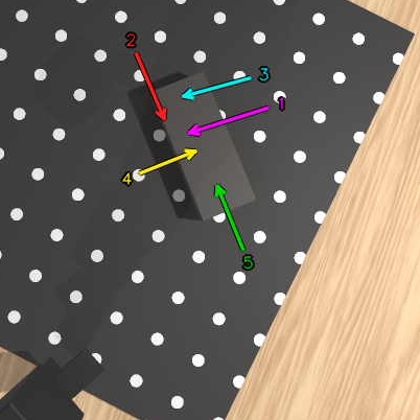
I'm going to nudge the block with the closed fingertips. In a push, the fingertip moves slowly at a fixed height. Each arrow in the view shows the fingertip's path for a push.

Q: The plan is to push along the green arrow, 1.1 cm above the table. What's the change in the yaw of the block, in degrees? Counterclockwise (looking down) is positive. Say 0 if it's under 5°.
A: 0
